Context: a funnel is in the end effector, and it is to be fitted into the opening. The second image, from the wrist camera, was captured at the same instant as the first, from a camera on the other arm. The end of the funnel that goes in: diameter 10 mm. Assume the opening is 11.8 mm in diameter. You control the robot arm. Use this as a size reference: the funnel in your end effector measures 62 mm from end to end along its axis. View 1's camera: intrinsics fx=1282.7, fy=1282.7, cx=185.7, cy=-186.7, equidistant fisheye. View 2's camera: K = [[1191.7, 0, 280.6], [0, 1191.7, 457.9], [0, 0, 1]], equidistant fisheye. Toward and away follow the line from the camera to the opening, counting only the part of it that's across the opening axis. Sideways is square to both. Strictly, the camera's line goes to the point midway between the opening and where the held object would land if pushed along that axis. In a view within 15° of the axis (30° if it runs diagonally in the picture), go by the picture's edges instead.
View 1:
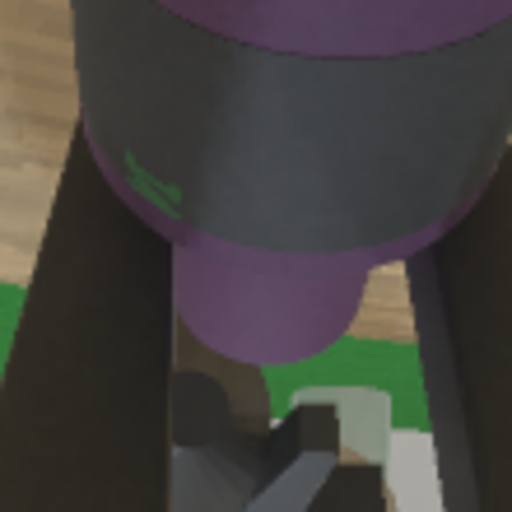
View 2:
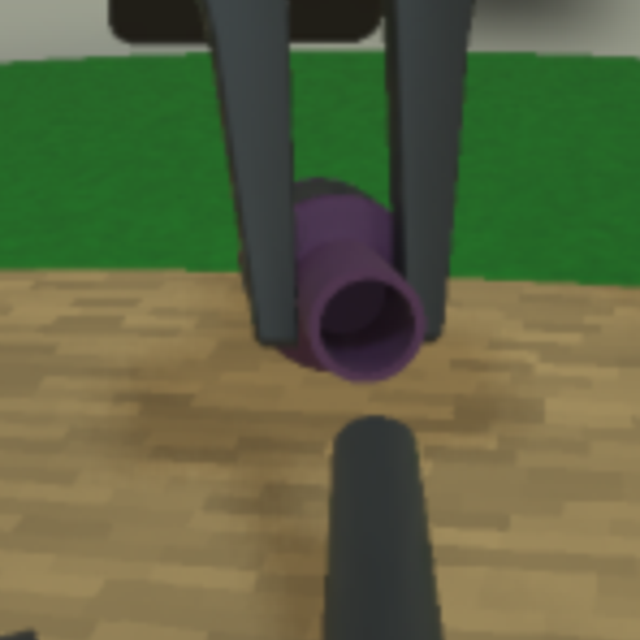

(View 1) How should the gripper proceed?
Tilt the funnel's back end 9° right and 19° closer to the camera, pivoting on its tip. Move the funnel 5 mm right and 3 mm closer to the camera. Then guide it straight in.
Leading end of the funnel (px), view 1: [189, 409]
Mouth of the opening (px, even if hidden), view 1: [267, 279]
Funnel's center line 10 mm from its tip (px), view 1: [176, 412]
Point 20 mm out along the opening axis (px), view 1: [251, 381]
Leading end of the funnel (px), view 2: [374, 449]
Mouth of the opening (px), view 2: [367, 326]
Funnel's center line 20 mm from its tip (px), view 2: [381, 604]
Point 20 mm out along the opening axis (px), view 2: [398, 370]
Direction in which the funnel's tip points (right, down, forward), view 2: [0.03, -0.63, 0.77]
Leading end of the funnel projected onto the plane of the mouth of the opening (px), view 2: [326, 353]
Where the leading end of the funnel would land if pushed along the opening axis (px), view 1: [199, 241]
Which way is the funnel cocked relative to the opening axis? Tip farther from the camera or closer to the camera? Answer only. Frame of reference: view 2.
Closer
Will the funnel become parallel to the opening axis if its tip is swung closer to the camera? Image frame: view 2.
No
